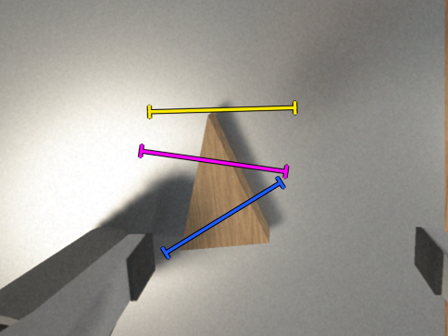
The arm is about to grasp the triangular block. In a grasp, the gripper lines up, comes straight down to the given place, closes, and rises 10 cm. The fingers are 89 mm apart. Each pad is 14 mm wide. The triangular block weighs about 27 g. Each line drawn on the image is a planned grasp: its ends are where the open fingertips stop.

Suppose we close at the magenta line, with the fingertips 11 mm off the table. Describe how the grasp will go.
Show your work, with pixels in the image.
Open fingertips: (141, 151) and (285, 171)
Way in: clear.
The fingers overlap it by 10 mm from their tips.
Width at the pads: 25 mm
Once gripped, the pads press on it about 20° from head-on.
Weight: about 27 g
Center of mass: (221, 199), 24 mm horizontally from the middle of where it's gripped
The pads can hold that.
Answer: It's held firmly, and lifts cleanly.
